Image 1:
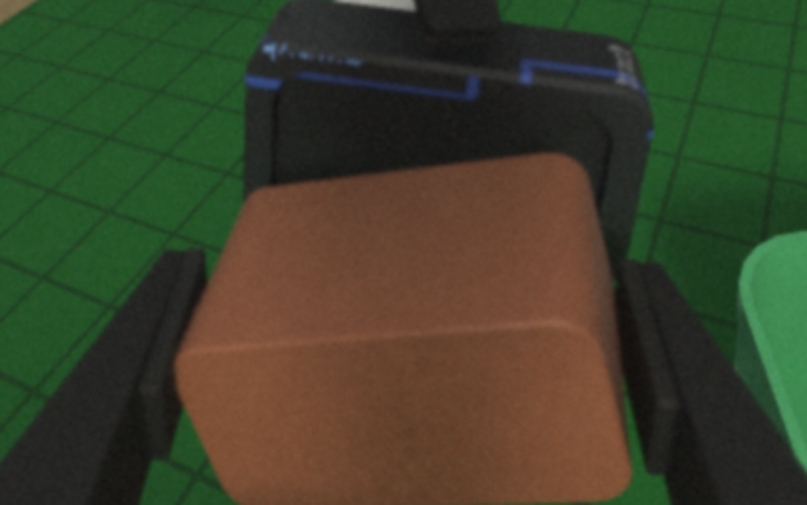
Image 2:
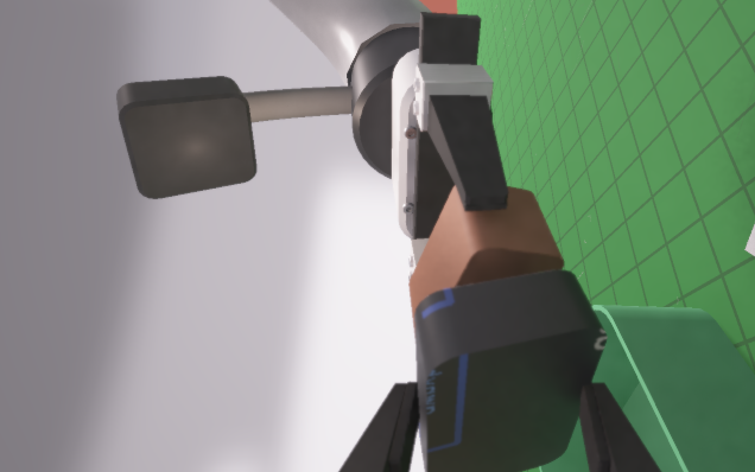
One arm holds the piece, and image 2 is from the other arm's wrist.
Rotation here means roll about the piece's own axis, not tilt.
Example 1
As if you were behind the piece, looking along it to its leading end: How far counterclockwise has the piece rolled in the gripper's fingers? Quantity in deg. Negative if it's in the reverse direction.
16
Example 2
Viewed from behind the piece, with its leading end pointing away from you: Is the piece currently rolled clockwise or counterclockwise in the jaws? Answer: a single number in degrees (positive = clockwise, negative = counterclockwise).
-16
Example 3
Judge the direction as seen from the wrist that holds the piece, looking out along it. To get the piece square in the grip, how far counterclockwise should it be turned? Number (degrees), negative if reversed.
-16
